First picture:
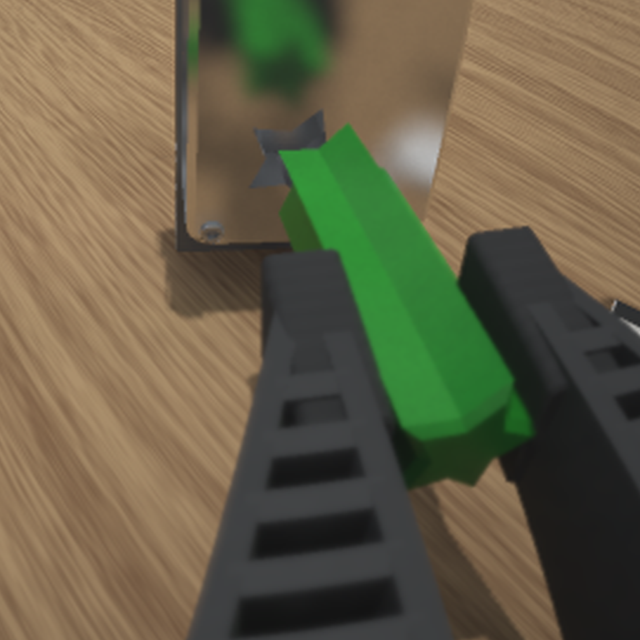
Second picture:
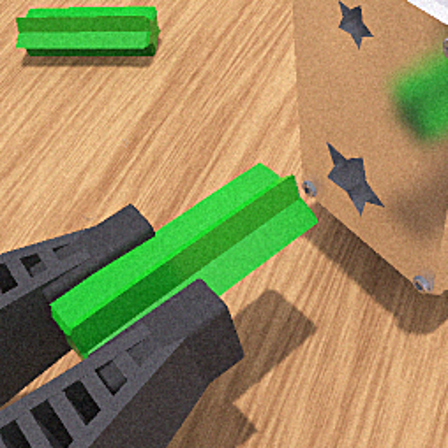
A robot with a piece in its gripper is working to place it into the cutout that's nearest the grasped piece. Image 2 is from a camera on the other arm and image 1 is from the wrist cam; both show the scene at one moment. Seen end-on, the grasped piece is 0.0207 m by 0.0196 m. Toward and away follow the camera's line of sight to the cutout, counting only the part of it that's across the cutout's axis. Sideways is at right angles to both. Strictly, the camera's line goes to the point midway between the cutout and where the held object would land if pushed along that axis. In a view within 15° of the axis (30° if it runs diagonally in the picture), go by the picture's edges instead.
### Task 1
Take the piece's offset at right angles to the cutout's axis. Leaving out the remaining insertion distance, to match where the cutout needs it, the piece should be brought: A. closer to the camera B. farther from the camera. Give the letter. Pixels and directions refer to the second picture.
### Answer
B
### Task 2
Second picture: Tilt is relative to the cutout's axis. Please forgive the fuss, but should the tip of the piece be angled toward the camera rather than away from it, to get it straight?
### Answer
Yes
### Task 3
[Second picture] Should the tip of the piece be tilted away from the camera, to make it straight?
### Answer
No
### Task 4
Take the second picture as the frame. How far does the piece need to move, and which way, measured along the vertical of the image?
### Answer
5.2 mm toward the bottom
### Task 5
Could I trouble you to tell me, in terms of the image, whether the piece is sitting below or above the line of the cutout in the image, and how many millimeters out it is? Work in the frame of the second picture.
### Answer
Above, 5.2 mm
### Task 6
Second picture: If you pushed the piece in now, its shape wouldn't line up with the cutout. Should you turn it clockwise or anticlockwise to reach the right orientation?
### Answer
Turn it clockwise.
